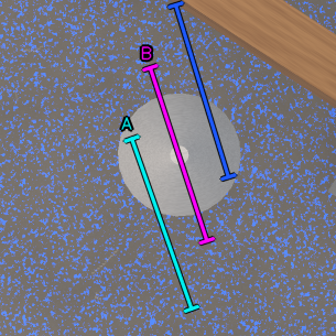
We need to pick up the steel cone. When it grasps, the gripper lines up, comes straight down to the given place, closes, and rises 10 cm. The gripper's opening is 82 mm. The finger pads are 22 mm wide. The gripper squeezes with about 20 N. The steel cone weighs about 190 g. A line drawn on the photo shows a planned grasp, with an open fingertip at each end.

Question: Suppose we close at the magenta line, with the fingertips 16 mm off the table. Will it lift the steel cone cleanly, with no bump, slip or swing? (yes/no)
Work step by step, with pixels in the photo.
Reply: Open fingertips: (150, 67) and (206, 240)
Way in: clear.
The fingers overlap it by 9 mm from their tips.
They meet a corner or a slope.
That's too steep for friction to hold.
Answer: no
